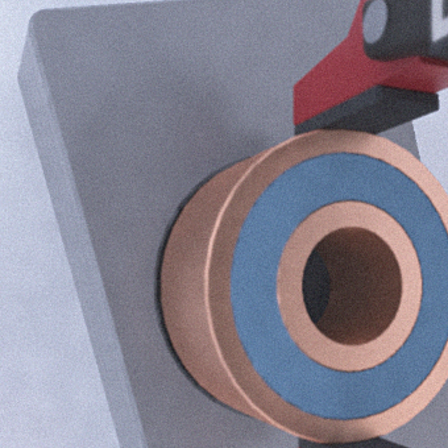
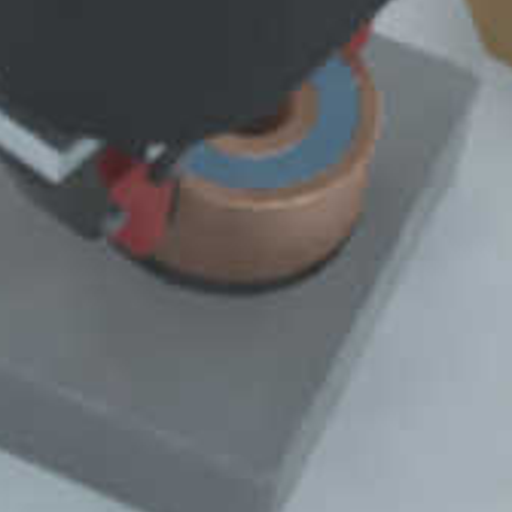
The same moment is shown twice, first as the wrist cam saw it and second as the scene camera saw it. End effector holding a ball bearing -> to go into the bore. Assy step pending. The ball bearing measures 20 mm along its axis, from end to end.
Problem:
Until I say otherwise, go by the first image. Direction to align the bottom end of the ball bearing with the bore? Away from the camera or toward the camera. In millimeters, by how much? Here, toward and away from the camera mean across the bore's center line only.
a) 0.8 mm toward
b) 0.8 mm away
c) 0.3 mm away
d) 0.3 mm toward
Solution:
b
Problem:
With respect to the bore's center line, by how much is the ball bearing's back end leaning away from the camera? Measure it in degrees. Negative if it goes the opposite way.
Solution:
0.0
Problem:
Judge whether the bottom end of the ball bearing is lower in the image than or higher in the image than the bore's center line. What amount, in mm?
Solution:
0.0 mm
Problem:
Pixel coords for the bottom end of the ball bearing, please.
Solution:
(287, 286)
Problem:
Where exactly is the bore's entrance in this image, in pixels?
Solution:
(282, 287)
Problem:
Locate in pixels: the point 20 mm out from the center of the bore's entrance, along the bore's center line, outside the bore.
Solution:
(346, 285)
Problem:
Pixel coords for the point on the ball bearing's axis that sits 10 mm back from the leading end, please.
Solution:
(318, 286)
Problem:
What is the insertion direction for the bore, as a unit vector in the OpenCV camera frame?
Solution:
[-0.43, 0.01, 0.90]
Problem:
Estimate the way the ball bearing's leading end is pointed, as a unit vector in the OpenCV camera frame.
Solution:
[-0.43, 0.00, 0.90]
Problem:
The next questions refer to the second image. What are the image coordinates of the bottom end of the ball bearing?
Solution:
(229, 173)
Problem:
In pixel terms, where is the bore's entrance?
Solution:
(222, 184)
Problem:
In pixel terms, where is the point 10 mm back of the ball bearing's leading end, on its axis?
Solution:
(236, 135)
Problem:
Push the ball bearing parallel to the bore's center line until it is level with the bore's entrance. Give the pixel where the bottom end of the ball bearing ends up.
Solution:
(226, 186)
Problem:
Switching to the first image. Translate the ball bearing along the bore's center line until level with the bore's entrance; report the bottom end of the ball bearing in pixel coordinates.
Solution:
(278, 287)
